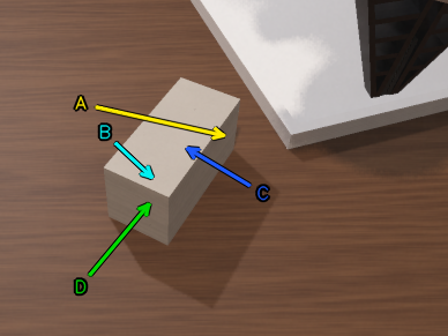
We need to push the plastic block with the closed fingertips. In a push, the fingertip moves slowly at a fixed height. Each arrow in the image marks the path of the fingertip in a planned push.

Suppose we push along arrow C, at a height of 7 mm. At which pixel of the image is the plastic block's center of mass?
(174, 157)

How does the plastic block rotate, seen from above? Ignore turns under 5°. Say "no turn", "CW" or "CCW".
CCW
